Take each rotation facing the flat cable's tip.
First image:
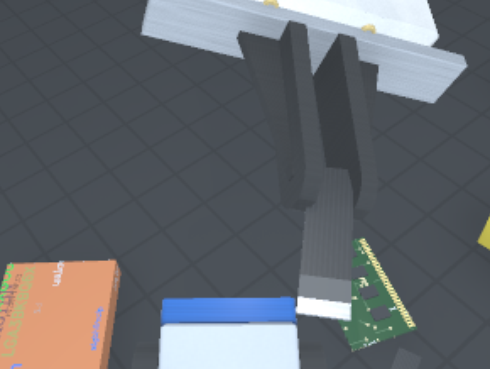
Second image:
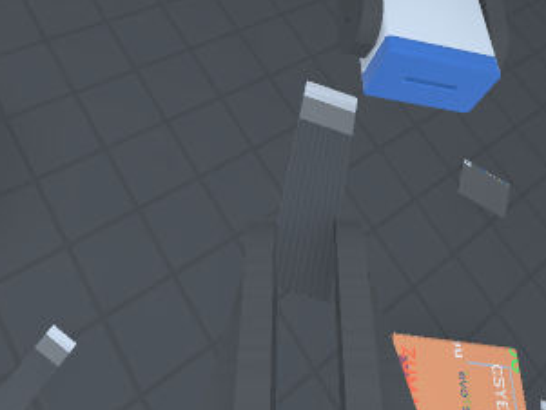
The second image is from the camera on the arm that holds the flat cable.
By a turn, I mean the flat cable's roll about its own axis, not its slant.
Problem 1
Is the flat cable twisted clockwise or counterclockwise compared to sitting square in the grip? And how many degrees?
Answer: 19 deg counterclockwise
